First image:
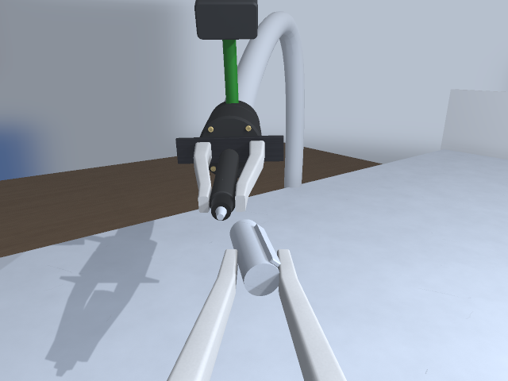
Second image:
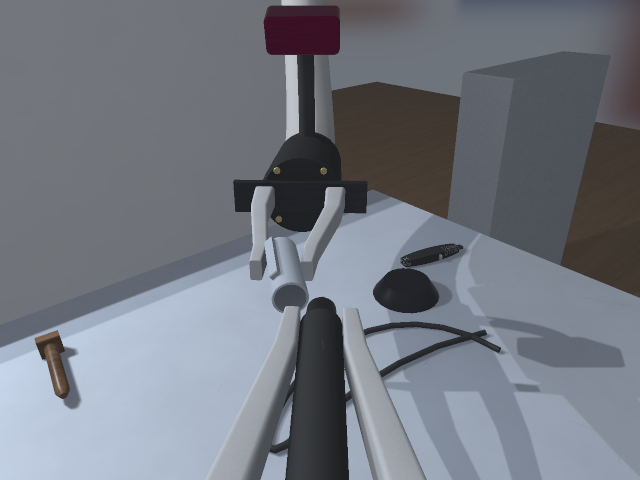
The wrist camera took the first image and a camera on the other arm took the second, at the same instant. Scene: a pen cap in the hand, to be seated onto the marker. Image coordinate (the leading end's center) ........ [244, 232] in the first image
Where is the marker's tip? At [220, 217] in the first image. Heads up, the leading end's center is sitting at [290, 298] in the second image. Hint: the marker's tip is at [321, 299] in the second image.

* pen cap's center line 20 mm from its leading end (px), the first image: [251, 249]
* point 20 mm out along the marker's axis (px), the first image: [217, 233]
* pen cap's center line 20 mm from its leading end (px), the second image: [286, 276]
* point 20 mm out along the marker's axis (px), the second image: [322, 277]
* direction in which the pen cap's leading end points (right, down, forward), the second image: [0.16, 0.43, -0.89]
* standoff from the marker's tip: 0.0094 m
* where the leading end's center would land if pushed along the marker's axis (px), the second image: [288, 310]
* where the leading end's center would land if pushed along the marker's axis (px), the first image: [244, 225]
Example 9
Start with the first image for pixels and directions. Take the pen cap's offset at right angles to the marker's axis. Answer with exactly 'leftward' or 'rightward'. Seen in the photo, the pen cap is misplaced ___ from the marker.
rightward
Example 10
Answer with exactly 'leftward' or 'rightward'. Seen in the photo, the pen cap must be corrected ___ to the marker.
leftward
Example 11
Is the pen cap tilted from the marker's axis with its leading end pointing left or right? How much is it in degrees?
10 deg left
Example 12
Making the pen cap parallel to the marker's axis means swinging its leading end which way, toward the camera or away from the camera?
toward
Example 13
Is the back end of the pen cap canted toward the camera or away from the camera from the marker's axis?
toward
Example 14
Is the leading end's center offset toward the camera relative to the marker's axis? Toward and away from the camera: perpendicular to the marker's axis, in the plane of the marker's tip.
no
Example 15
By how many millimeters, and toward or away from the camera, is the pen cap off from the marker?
3.9 mm away from the camera.
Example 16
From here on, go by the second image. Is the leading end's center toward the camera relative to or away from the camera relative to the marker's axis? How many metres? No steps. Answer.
0.0065 m away
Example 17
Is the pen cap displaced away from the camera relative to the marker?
Yes
